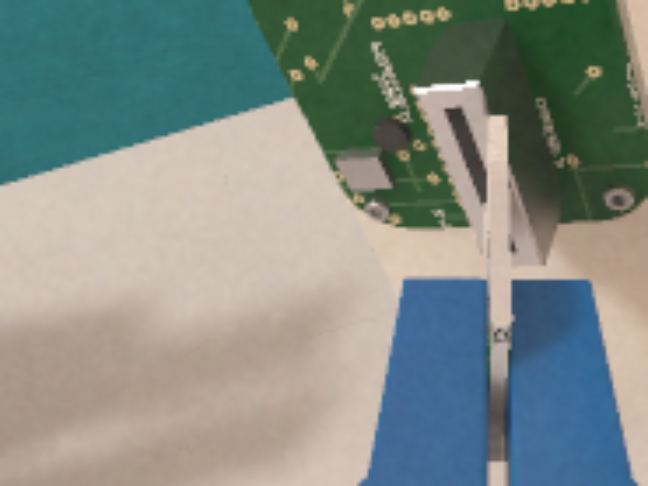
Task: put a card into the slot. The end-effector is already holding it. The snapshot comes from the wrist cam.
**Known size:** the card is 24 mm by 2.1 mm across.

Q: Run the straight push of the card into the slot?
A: Not yet. Tilt the card's back end 14 deg left and 5 deg to the far side, pivoting on its leading end. Twist it 19 deg counterclockwise, as seen from its back end. Shift the card 1.7 mm left and 1.1 mm to the far side. Then slide it straight in.
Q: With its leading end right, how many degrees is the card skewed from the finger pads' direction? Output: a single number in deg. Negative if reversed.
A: 0
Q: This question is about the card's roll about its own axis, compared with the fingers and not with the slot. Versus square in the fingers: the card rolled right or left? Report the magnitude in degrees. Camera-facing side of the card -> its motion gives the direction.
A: 0 deg
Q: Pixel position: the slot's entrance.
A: (482, 184)
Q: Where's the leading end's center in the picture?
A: (494, 191)
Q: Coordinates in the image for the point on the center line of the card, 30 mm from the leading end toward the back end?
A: (497, 382)
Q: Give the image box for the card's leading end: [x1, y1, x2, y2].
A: [484, 114, 506, 258]
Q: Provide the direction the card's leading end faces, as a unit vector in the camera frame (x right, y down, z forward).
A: [0.01, -0.72, 0.69]
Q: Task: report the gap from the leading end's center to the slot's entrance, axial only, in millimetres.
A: 1.3 mm
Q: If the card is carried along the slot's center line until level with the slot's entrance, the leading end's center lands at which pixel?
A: (497, 184)
